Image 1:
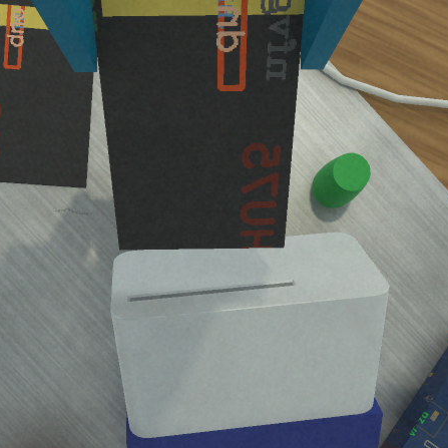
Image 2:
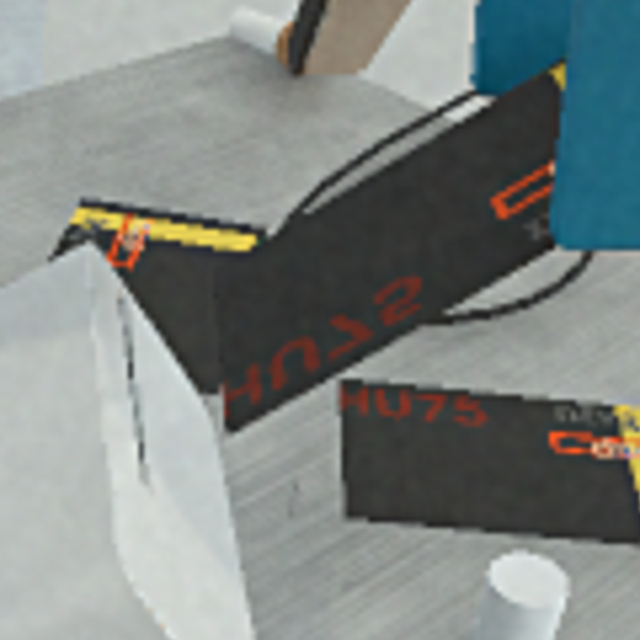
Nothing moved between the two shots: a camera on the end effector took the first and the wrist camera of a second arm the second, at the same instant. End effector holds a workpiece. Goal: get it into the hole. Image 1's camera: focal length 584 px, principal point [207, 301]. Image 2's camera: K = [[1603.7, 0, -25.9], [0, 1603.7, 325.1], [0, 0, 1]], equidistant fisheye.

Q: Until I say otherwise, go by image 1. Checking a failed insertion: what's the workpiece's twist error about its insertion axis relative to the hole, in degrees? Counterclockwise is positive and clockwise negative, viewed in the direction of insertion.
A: -6°

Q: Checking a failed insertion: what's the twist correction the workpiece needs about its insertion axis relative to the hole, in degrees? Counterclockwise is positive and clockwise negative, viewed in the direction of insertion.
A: 6°

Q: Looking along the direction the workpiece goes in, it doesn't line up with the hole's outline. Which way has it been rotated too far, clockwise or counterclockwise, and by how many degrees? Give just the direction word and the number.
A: clockwise 6

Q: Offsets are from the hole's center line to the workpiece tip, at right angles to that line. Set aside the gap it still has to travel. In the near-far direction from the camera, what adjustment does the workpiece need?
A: Move it nearer the camera.

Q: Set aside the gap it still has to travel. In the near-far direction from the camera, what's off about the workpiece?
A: It's too far from the camera.

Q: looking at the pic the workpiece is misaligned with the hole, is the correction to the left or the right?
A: to the right

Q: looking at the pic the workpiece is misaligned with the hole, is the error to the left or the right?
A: to the left

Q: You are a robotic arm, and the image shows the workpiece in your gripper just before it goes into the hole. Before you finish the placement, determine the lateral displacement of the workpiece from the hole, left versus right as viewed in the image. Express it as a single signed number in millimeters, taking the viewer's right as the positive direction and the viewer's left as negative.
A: -2.5 mm

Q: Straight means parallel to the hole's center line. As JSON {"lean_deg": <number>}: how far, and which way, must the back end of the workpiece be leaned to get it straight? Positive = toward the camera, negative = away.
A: {"lean_deg": -4}

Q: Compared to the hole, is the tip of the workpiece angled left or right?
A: Left.
